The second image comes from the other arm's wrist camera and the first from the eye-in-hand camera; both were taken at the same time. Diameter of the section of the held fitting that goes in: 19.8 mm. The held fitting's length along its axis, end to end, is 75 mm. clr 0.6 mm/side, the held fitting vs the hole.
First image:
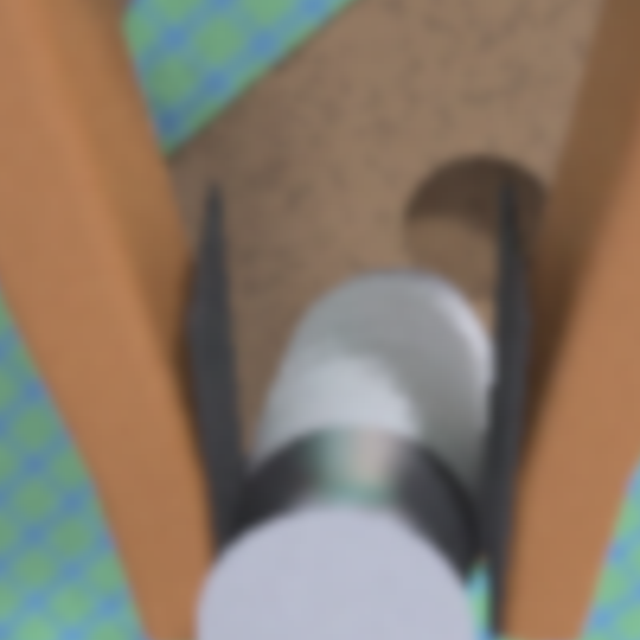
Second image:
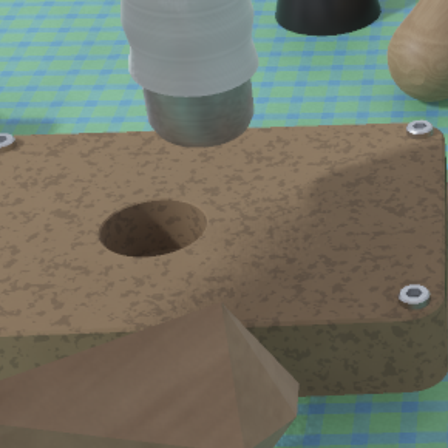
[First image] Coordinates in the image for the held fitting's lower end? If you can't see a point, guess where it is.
[397, 339]
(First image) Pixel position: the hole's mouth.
[480, 230]
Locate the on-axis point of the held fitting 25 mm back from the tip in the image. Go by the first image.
[382, 410]
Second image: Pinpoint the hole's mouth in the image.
[153, 226]
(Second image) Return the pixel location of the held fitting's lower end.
[202, 122]
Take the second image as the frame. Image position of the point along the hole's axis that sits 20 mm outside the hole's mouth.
[134, 138]
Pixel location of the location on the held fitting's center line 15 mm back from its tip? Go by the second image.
[192, 51]
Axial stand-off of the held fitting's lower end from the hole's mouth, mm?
23.7 mm
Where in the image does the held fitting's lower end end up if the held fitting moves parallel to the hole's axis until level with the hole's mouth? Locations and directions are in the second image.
[221, 227]
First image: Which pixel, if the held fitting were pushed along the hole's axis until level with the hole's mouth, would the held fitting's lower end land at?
[395, 285]
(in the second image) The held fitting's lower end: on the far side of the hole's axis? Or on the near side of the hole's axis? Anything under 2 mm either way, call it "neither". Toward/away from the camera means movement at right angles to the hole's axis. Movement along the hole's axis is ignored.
Near side
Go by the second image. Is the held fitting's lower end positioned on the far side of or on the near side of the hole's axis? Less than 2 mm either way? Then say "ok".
Near side
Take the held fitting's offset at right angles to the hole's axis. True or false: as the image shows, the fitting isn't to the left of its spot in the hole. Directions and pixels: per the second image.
True
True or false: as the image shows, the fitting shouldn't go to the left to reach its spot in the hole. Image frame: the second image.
False
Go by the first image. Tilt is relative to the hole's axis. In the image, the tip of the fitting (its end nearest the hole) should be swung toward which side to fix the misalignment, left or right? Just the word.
left
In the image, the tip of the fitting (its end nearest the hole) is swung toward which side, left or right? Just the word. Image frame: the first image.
right
